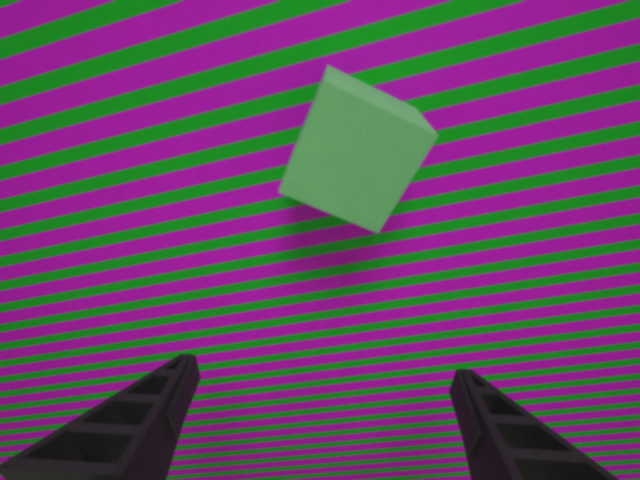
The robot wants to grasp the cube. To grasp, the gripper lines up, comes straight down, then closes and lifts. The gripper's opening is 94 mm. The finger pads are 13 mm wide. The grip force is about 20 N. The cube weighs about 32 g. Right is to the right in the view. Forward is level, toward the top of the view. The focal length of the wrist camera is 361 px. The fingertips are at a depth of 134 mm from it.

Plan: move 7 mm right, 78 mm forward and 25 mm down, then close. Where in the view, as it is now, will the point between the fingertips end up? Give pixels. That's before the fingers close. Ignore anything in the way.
(350, 143)

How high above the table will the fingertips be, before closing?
17 mm

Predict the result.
It's held firmly, and lifts cleanly.

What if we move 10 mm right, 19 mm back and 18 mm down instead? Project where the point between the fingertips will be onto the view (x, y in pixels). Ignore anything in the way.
(347, 368)

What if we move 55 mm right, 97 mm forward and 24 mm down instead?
(528, 80)

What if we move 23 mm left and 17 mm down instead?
(269, 336)

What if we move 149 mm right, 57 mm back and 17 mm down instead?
(637, 433)

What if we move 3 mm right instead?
(330, 373)

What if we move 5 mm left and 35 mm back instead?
(312, 426)

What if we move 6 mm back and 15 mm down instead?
(325, 352)
